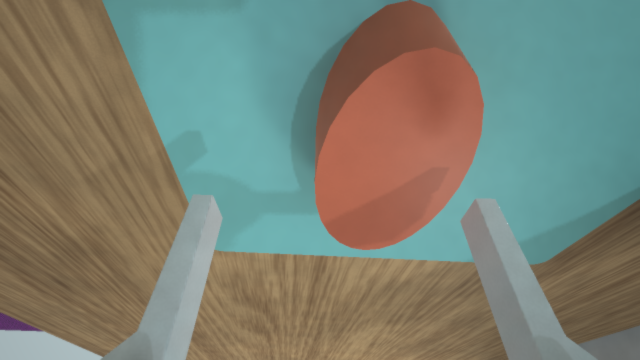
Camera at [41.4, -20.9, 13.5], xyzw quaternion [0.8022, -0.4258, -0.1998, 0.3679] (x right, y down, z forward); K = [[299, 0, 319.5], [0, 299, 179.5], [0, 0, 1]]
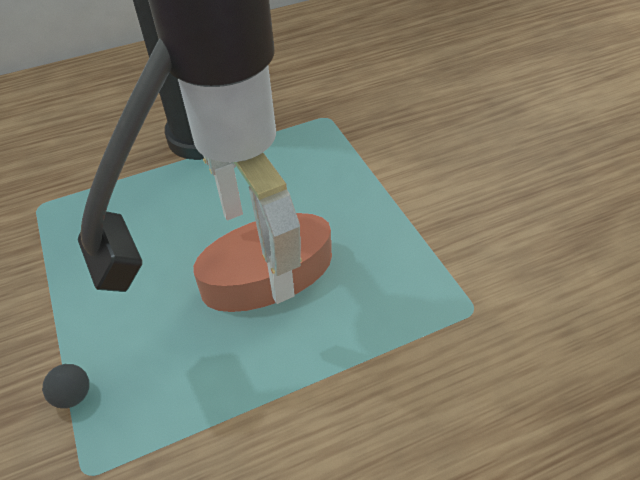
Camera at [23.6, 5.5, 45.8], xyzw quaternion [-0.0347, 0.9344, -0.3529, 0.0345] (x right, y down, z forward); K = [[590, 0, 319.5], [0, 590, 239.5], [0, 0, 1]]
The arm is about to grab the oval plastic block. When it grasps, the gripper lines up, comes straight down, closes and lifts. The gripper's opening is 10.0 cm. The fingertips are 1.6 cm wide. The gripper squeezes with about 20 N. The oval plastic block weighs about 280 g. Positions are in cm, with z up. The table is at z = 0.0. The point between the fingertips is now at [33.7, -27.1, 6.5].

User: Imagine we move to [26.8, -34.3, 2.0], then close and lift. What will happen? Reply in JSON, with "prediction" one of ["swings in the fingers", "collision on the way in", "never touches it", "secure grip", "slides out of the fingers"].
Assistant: {"prediction": "never touches it"}

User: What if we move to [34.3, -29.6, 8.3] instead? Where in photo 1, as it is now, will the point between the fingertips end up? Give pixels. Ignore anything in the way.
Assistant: [408, 259]

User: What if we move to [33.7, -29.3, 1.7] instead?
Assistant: [372, 148]
